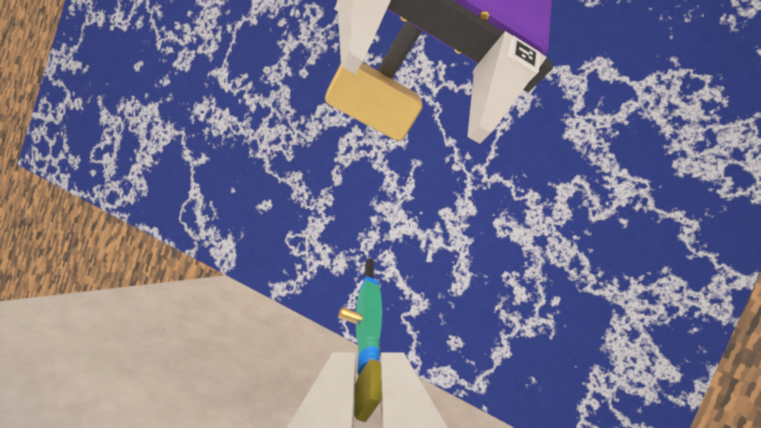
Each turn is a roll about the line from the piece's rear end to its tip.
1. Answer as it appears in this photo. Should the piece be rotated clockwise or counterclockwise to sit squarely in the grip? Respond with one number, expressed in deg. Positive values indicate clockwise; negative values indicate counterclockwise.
-25
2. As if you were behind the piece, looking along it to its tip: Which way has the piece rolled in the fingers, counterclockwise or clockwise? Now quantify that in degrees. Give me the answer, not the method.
25° clockwise
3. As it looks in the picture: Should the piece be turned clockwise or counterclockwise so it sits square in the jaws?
counterclockwise
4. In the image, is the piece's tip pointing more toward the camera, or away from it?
away
